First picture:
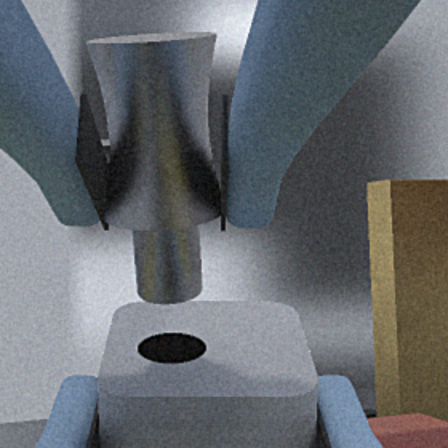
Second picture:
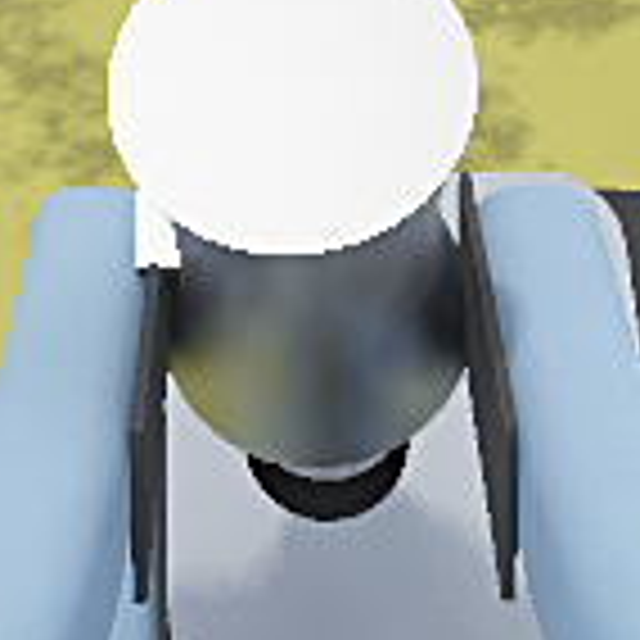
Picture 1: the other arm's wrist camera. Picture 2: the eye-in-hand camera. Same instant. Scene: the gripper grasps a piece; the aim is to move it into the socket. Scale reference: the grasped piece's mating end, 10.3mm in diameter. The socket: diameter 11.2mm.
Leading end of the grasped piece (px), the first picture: x=170, y=292
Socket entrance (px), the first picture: x=172, y=347
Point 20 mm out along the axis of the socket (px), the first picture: x=171, y=229
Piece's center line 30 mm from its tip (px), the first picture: x=156, y=100
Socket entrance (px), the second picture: x=326, y=436
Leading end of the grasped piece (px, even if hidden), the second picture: x=327, y=400
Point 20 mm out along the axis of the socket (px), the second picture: x=330, y=304
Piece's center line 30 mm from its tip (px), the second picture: x=301, y=168
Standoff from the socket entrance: 10 mm
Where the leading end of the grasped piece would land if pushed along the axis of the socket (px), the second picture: x=325, y=465
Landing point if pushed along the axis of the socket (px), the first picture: x=170, y=353
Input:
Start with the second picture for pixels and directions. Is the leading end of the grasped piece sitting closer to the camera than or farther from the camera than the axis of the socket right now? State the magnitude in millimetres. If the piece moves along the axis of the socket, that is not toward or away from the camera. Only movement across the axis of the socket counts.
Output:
Closer, 2 mm
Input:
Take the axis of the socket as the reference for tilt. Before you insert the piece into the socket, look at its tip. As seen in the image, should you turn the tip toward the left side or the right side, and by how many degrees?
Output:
The left side, 3 degrees
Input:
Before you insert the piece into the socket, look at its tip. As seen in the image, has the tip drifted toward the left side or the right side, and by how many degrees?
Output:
The right side, 3 degrees
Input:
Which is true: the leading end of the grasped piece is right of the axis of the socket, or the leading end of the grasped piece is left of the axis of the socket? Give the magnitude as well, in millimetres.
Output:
0 mm
